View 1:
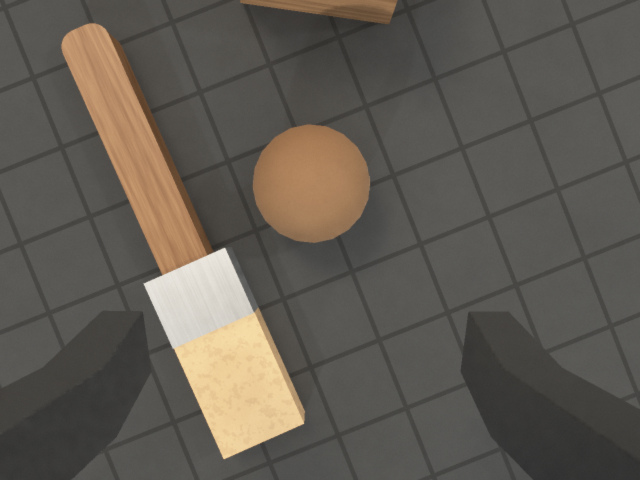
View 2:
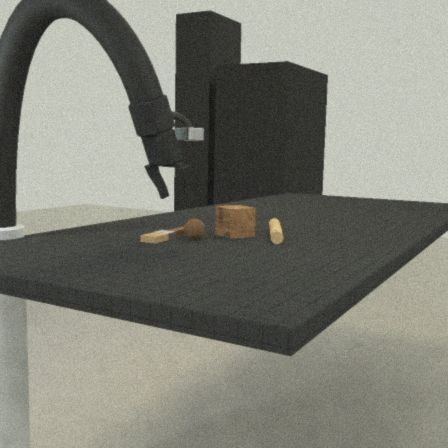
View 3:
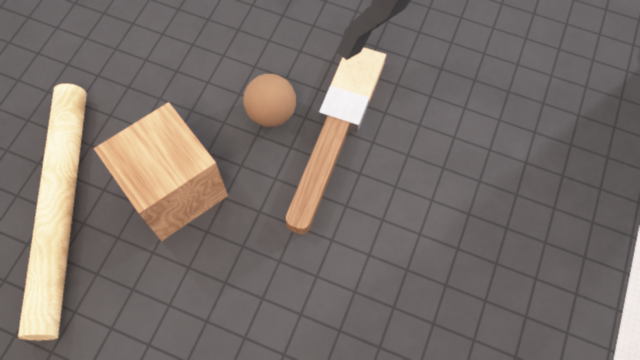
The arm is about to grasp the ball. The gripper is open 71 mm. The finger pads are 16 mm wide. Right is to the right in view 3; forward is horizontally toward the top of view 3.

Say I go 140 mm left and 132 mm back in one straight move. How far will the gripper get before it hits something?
All the way
